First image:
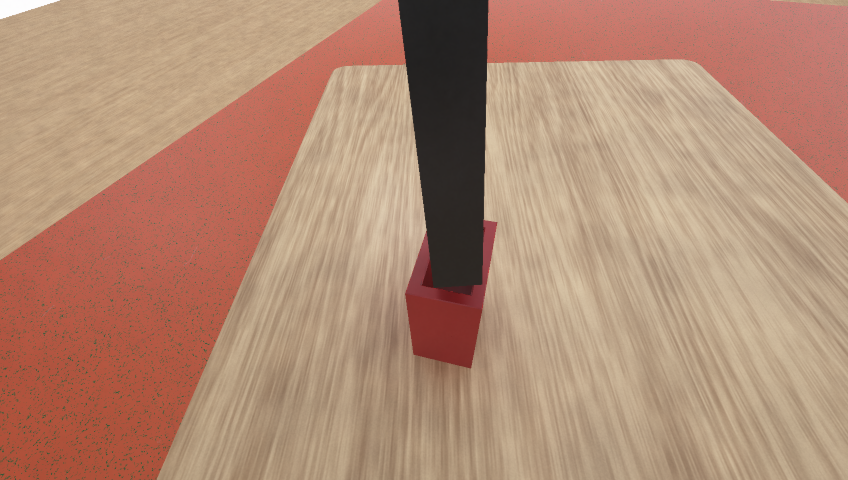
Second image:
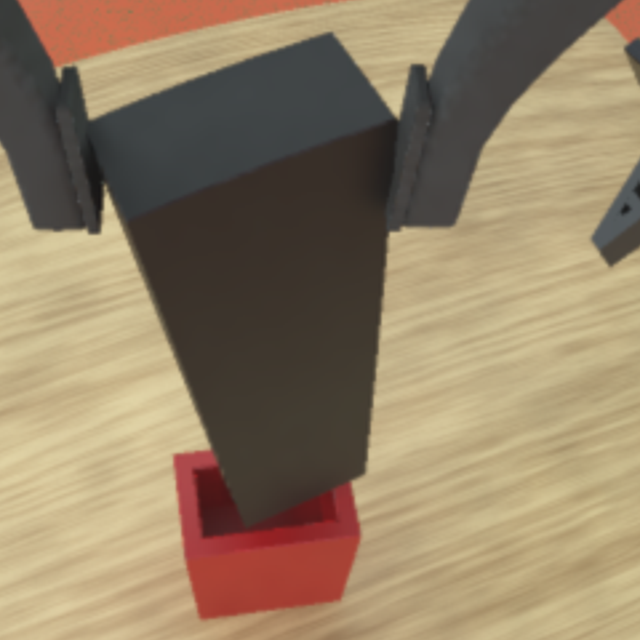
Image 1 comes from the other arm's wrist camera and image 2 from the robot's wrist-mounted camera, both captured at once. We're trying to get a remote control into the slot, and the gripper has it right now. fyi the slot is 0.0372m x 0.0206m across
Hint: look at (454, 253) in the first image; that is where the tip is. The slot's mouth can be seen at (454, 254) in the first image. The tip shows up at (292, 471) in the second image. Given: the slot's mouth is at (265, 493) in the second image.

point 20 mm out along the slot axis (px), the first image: (456, 224)
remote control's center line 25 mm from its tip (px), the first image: (452, 205)
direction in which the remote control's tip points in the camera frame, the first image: [0.10, 0.73, 0.68]
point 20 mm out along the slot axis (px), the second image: (266, 462)
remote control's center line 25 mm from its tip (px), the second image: (287, 438)
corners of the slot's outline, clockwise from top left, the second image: (194, 468), (325, 452), (338, 519), (202, 537)
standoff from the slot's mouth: 9.9 mm
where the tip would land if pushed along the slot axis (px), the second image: (290, 486)
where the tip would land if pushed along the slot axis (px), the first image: (453, 268)
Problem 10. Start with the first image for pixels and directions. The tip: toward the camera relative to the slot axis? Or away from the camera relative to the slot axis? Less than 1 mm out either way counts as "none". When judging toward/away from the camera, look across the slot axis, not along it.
toward
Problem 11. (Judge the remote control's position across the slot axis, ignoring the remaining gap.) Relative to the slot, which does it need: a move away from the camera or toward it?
away
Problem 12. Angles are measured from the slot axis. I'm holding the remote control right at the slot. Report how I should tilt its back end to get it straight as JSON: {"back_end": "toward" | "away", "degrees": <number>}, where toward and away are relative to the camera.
{"back_end": "toward", "degrees": 6.6}
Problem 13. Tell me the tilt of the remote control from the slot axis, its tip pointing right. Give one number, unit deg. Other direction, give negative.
4.5
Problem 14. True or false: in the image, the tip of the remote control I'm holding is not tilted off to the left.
True
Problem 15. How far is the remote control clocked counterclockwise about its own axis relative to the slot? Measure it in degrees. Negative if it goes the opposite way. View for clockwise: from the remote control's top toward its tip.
15.3
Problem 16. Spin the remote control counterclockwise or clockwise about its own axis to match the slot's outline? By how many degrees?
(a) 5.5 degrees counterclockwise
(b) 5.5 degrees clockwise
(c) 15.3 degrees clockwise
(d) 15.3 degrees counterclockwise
c
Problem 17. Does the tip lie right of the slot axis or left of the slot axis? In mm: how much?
0.1 mm left
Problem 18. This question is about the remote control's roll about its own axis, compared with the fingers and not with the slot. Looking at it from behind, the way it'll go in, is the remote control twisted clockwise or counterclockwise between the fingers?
counterclockwise
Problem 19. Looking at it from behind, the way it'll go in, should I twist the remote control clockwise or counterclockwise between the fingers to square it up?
clockwise
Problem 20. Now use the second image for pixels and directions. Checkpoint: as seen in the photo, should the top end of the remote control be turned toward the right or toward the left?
right
